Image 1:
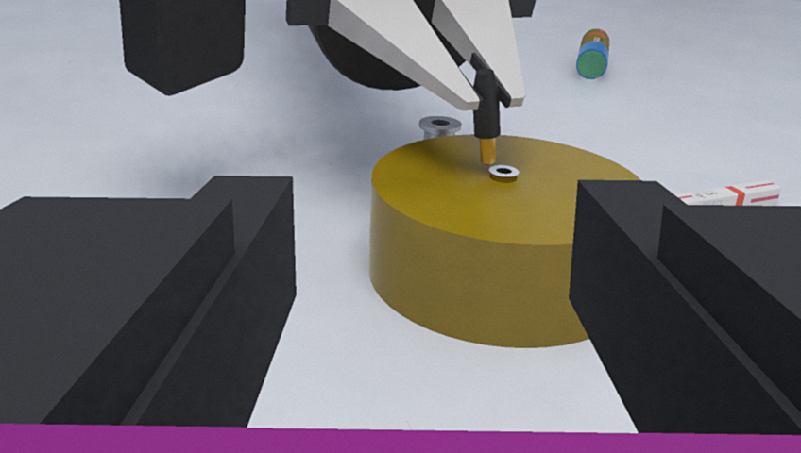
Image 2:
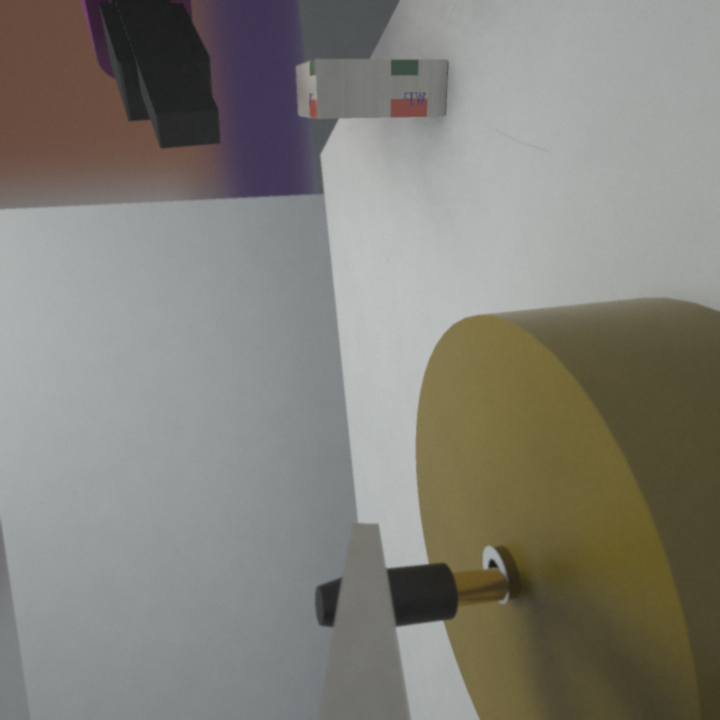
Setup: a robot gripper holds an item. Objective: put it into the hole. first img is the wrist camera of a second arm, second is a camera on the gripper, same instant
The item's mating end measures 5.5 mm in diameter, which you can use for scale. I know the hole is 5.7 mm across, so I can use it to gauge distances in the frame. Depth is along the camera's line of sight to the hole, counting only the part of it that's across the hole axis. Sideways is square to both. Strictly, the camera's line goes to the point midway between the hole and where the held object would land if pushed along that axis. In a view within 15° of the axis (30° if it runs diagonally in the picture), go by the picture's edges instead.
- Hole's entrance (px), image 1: (504, 170)
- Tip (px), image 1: (488, 162)
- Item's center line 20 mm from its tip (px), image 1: (486, 109)
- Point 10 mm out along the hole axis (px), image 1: (507, 143)
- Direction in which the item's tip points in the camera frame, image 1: [0.09, 0.87, 0.49]
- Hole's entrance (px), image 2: (495, 574)
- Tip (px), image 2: (502, 583)
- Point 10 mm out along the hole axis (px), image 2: (445, 585)
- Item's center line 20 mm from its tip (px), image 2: (396, 596)
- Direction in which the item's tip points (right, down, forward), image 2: [0.96, 0.01, 0.30]
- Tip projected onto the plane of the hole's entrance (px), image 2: (510, 582)
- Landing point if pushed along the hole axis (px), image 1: (488, 167)
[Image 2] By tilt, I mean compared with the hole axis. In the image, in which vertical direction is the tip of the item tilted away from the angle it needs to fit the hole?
Down
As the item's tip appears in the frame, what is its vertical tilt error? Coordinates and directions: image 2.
Tip tilted down
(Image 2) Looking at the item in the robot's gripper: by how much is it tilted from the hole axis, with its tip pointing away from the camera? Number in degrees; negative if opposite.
+7
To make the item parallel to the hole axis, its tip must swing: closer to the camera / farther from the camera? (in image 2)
Closer
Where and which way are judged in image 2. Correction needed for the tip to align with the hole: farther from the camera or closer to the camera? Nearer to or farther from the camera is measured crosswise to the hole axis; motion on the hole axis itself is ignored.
Farther
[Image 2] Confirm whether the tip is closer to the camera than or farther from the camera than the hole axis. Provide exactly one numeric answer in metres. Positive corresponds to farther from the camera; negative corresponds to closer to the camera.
-0.006
